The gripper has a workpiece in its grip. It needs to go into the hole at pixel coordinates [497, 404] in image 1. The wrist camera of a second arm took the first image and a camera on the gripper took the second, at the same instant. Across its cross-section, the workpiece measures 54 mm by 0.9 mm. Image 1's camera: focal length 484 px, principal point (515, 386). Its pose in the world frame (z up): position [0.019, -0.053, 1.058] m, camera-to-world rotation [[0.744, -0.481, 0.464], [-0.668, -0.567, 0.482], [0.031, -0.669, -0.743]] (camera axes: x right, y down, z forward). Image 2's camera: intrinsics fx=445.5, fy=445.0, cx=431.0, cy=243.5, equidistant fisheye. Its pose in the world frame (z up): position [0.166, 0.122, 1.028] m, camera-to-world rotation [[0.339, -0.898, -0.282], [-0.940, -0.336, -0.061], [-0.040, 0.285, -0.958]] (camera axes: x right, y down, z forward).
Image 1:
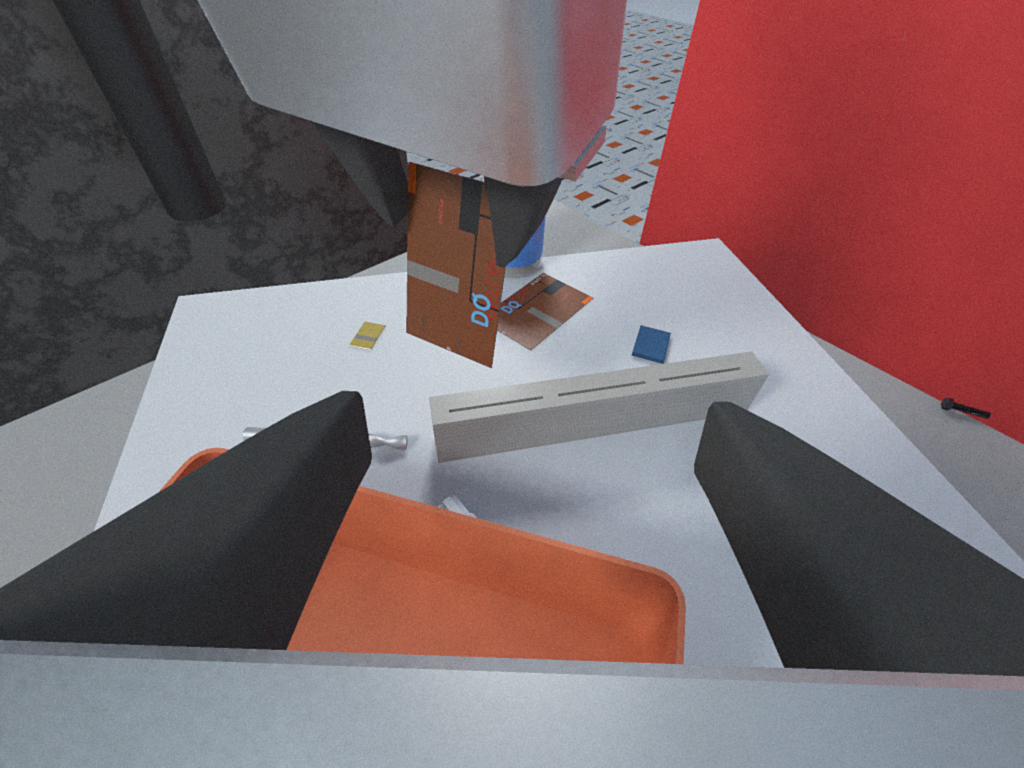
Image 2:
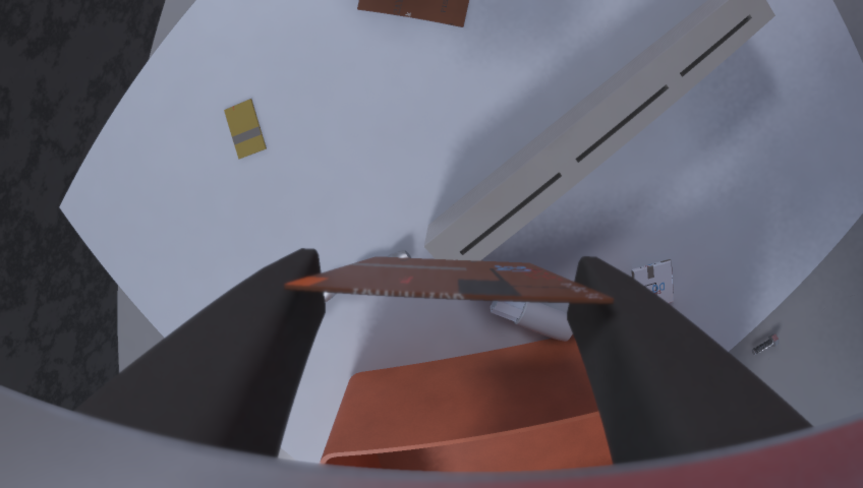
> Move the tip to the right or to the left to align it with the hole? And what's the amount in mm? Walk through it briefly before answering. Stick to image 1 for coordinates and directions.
Tip at (447, 350), hole at (497, 404)
Gap along the axis ≈ 38.0 mm
Pushed straight in, it lands at (452, 397)
Its miss has a component of 44.2 px to the left
Scale that way ≈ 1.73 px/mm
Offset = 44.2 / 1.73 = 25.5 mm
Answer: right, 25.5 mm
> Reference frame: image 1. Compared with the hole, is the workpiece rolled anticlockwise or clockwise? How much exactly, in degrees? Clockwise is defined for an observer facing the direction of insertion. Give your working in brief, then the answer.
Across its tip, its midline runs from (408, 333) to (489, 367)
Matched to the hole, that would run from (397, 350) to (495, 350)
So it's rolled about 42° clockwise
Answer: clockwise, 42°
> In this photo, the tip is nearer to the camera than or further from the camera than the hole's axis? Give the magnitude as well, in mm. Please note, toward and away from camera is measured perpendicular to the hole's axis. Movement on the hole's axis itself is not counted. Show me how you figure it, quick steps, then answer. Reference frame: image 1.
Image 1: tip at (447, 350), hole at (497, 404)
Image 2: tip at (452, 261), hole at (510, 214)
Let g be the gap along the axis, d the offset away from image 1's camera, and s the offset to the right in image 1
s ≈ -25.5 mm
In image 1 it looks 28.1 mm out along the axis: 0.64 g + 0.77 d + 0.05 s = 28.1
In image 2 it looks 3.7 mm out along the axis: 0.26 g - 0.97 d - 0.02 s = 3.7
Solving: g = 37.7 mm, d = 6.8 mm
Answer: further, 6.8 mm
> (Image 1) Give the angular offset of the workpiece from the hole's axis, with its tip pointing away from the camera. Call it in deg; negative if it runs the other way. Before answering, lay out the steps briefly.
If it were straight, the workpiece would be seen about 47° from end-on
It's seen about 59° from end-on
Its tail end leans 59 - 47 = 12° further from the camera, so its tip points nearer to the camera
Answer: -12
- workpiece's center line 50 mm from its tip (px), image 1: (454, 257)
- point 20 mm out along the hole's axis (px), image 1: (497, 380)
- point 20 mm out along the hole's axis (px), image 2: (517, 225)
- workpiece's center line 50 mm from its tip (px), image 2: (450, 274)
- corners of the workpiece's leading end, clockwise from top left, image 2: (379, 256), (525, 262), (525, 265), (379, 259)
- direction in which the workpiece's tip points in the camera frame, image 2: [0.06, -0.03, 1.00]
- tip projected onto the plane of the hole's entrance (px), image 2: (452, 232)
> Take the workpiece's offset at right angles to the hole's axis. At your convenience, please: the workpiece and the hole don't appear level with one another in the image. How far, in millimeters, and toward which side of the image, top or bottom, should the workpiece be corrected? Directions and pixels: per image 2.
Toward the top, 8.5 mm
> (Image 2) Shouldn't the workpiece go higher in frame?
Yes
